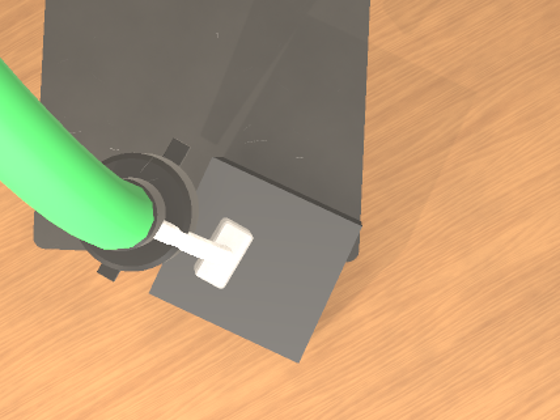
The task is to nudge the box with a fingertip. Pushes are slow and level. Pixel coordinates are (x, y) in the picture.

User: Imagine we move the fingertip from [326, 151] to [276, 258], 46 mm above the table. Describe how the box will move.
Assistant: It slides, and turns clockwise by about 15° (seen from above).
